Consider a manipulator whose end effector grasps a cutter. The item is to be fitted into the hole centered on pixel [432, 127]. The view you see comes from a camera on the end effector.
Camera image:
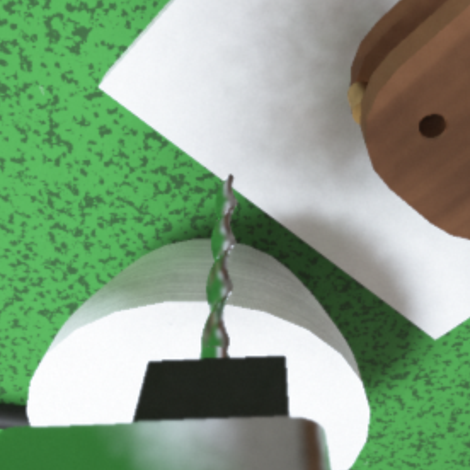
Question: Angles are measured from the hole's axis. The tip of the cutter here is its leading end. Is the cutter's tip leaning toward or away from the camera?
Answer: It's leaning toward the camera.
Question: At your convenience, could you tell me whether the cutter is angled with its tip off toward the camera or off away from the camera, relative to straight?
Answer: Toward
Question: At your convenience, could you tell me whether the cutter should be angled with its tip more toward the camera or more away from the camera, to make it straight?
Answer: Away
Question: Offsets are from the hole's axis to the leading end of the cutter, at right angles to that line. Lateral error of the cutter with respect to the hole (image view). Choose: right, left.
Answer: Left
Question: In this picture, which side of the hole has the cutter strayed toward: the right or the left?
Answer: It has strayed toward the left.
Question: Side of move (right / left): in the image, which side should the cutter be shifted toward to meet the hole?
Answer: Right
